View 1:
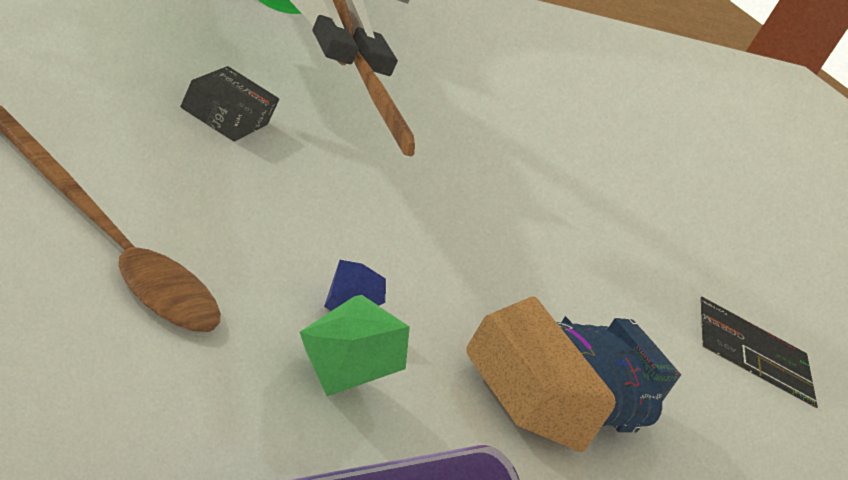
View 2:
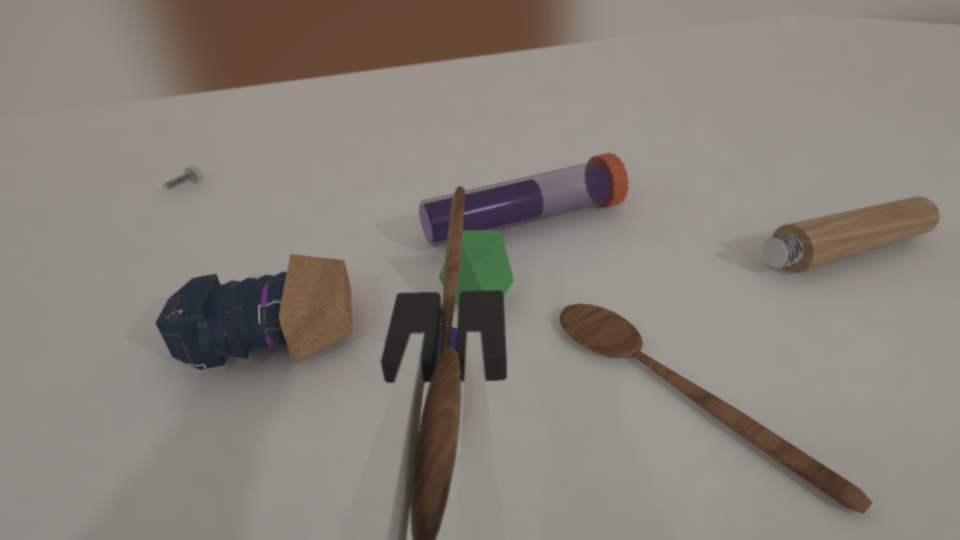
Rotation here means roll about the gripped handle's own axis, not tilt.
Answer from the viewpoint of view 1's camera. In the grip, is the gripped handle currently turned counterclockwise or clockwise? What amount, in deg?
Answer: 19.7 deg counterclockwise
